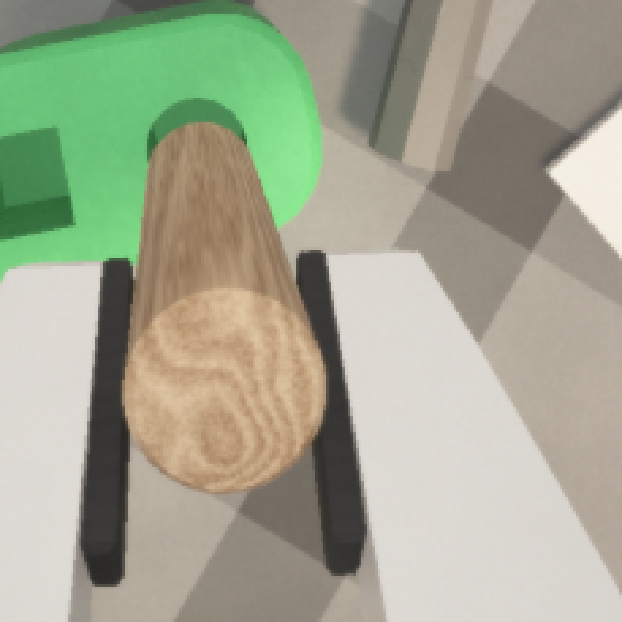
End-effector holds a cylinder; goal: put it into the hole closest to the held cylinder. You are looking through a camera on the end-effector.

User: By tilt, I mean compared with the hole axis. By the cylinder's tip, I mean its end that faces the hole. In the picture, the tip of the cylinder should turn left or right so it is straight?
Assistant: right
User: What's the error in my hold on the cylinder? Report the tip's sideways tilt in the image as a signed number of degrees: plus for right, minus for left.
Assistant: -2.0°
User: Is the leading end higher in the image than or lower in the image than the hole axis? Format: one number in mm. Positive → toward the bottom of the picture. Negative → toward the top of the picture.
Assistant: 1.0
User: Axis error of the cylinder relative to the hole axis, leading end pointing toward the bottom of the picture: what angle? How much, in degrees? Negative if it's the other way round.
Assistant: -1.3
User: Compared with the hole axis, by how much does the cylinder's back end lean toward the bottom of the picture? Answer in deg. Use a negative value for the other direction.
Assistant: 1.3
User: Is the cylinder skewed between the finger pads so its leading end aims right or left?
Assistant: Left
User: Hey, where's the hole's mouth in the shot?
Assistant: (197, 149)
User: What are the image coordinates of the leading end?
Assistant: (201, 175)
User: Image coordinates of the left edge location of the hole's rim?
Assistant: (146, 149)
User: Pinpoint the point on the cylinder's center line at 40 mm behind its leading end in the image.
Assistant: (220, 345)
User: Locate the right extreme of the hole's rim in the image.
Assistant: (247, 149)
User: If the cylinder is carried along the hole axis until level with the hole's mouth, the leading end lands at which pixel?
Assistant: (201, 157)
